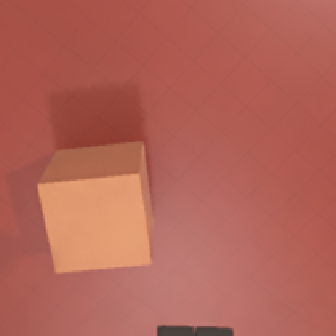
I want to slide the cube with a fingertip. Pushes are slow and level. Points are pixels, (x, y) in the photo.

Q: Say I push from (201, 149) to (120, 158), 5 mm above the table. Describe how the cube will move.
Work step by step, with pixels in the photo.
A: In the photo, it goes mostly left.
The center of mass is at (101, 204). Projected to the push's height, it's at (105, 189).
The push's line passes above the center of mass.
Pushing left, above the center of mass, turns it counterclockwise.
Answer: It slides, and turns counterclockwise by about 10° (seen from above).
